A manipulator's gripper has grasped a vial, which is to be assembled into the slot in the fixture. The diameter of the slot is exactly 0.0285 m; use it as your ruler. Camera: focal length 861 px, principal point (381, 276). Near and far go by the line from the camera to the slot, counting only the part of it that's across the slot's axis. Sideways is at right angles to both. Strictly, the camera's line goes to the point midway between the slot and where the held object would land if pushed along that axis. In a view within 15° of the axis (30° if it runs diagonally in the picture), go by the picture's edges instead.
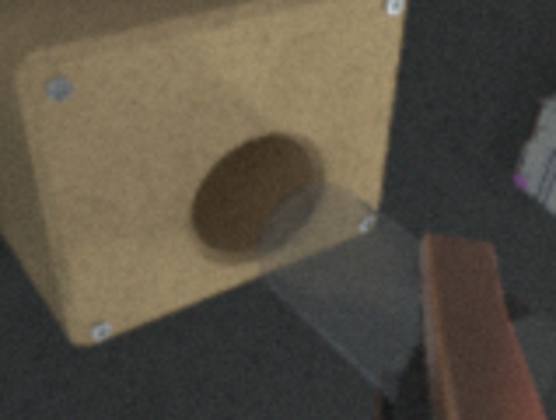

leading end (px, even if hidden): (307, 236)
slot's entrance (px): (259, 201)
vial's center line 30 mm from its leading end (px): (395, 309)
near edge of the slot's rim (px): (224, 165)
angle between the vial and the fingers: 38°
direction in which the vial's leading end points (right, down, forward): [-0.61, -0.49, 0.62]

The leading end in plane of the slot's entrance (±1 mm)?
no
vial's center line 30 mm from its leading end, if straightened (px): (393, 325)
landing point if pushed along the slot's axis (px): (292, 221)

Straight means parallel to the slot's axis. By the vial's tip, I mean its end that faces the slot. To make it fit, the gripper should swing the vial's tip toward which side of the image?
Right

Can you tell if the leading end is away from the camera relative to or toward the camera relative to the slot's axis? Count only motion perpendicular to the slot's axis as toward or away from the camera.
away

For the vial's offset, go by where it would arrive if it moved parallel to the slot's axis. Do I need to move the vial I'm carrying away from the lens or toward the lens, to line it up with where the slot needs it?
I need to move it toward the lens.

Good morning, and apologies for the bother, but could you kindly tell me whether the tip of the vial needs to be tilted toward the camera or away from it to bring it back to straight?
Toward

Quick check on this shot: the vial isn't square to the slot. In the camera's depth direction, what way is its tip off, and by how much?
Away from the camera, 7°
